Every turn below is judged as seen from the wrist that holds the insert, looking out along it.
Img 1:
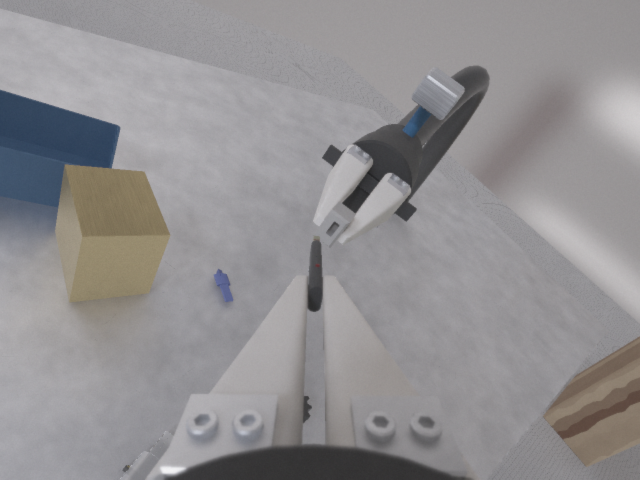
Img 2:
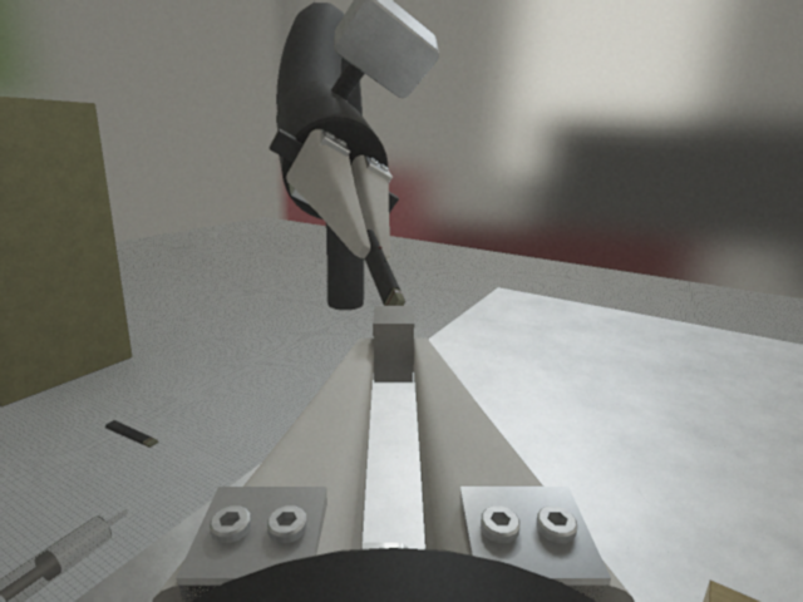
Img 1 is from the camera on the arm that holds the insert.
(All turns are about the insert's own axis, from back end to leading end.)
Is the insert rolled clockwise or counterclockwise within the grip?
clockwise
